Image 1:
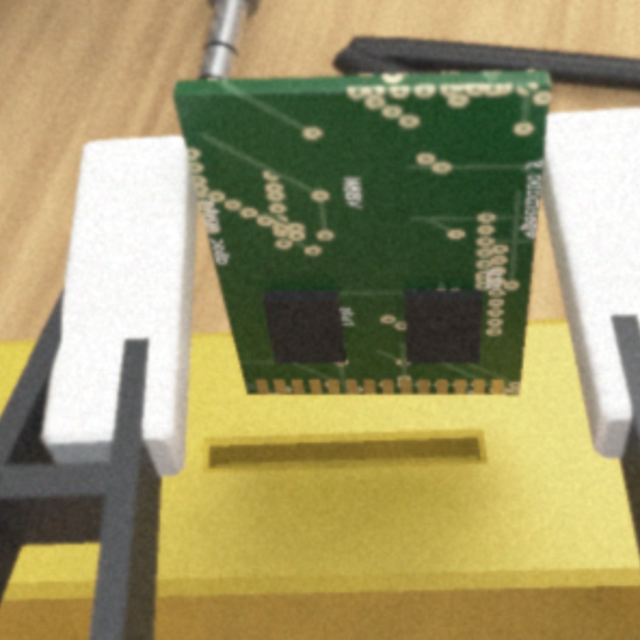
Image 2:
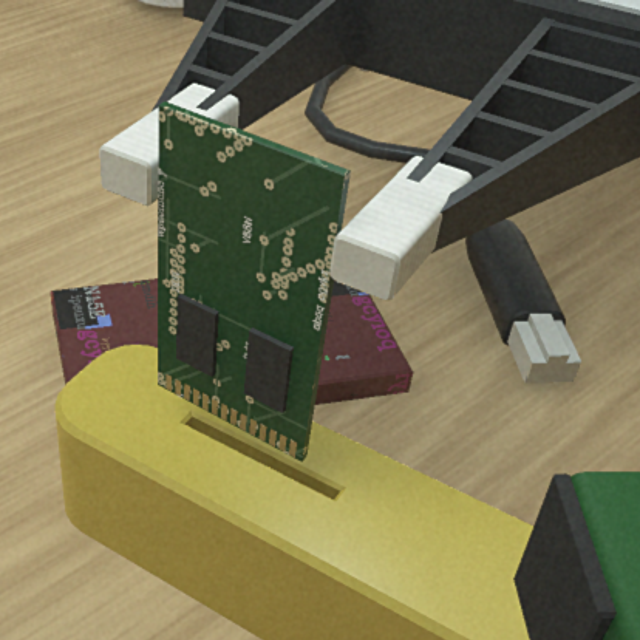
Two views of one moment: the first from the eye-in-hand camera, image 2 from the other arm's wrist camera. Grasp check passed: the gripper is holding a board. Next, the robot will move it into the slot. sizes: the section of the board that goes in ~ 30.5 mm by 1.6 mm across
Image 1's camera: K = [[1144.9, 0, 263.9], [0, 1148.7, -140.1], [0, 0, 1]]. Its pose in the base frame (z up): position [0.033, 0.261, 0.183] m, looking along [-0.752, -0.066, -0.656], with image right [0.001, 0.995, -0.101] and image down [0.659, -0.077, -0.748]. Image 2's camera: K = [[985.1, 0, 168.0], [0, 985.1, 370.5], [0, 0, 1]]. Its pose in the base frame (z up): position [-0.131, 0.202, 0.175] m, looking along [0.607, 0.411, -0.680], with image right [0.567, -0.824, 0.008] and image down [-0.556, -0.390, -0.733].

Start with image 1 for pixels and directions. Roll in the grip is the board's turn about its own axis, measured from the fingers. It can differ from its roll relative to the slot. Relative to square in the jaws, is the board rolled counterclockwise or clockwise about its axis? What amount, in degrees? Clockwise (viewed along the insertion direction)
2.7° clockwise
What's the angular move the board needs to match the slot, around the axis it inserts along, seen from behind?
2.2 degrees counterclockwise
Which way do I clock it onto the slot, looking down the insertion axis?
Counterclockwise
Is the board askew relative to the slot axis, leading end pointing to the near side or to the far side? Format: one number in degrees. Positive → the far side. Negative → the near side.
0.0
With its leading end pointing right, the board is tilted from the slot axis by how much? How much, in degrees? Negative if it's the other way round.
0.0
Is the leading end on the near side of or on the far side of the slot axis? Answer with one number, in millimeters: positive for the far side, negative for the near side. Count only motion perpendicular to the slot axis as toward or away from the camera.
2.9
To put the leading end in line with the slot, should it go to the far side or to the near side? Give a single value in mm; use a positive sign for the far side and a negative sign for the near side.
-2.9
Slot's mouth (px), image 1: (342, 450)
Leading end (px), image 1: (381, 388)
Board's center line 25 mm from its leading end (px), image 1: (373, 275)
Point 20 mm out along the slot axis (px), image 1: (331, 371)
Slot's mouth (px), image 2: (260, 454)
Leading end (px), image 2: (229, 420)
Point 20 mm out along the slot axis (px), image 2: (268, 372)
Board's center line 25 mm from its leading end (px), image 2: (237, 309)
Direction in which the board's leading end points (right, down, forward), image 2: [-0.01, 0.73, 0.68]
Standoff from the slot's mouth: 8.4 mm
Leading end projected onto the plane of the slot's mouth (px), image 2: (227, 452)
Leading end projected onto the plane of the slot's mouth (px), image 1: (384, 420)
